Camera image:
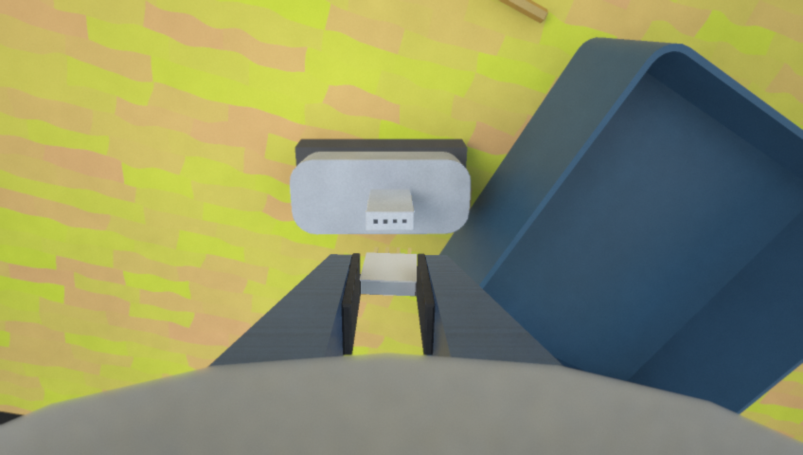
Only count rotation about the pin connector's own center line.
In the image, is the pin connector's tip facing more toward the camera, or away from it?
away
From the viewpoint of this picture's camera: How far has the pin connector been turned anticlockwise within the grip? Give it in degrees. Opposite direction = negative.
0
